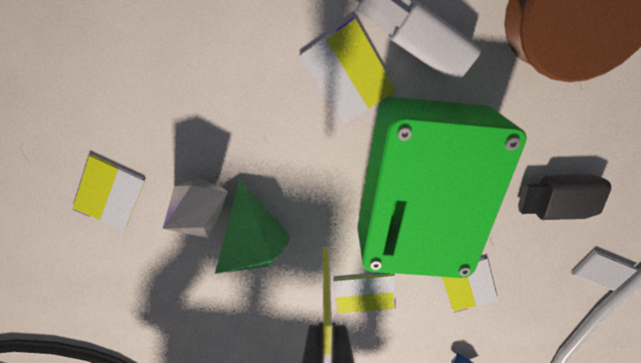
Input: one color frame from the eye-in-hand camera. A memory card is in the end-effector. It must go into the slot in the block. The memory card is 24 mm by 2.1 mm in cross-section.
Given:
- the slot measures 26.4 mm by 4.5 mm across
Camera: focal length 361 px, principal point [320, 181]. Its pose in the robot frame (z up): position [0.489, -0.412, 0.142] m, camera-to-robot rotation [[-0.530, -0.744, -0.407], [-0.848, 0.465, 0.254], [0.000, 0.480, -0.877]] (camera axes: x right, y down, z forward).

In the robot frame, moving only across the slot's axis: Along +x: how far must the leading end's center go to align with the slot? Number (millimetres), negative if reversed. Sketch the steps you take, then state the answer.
Move right ≈ 27.7 mm, along [-0.37, -0.93, 0.00]
Move to the far side ≈ 1.5 mm, along [-0.93, 0.37, 0.00]
x: 27.7 × -0.37 + 1.5 × -0.93 = -11.6 mm
Answer: -11.6

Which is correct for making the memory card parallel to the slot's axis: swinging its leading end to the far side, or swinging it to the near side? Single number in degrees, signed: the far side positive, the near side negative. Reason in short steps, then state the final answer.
Leading end at [325, 273]
30 mm back along its center line: [327, 349]
If it were straight, that would be at [327, 349]
The difference has a component of 0.0 px to the far side
At about 2.4 px/mm, that's 0.0 / 2.4 = 0.0 mm
Its tail end leans asin(0.0 / 30) = 0° that way
Answer: 0

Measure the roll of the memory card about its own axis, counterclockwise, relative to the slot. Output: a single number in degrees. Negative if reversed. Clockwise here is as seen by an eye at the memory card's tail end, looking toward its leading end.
+5

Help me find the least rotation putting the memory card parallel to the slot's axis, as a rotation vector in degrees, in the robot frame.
[0, 0, 0]

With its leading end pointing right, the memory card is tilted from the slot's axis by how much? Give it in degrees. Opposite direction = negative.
0

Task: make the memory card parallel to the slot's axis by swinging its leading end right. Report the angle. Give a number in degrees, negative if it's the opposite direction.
0

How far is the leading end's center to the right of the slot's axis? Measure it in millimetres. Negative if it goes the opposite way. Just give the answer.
-27.7

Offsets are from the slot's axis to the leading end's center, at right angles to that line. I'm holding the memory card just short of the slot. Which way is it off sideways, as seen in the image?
Left.

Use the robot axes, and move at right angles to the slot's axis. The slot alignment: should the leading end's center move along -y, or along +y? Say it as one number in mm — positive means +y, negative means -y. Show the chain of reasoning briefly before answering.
Move right ≈ 27.7 mm, along [-0.37, -0.93, 0.00]
Move to the far side ≈ 1.5 mm, along [-0.93, 0.37, 0.00]
y: 27.7 × -0.93 + 1.5 × 0.37 = -25.2 mm
Answer: -25.2

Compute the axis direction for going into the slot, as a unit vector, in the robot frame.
[0.00, 0.00, -1.00]

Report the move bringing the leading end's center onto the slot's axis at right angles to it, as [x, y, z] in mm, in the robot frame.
[-11.7, -25.1, 0.0]

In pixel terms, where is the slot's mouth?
[394, 229]

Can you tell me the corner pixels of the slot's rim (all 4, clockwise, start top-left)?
[395, 200], [406, 201], [393, 255], [383, 254]

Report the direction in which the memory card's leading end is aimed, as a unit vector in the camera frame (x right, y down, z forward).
[0.00, -0.48, 0.88]

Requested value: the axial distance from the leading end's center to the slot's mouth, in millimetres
21.3 mm

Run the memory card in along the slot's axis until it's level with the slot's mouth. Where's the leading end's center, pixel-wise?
[325, 236]
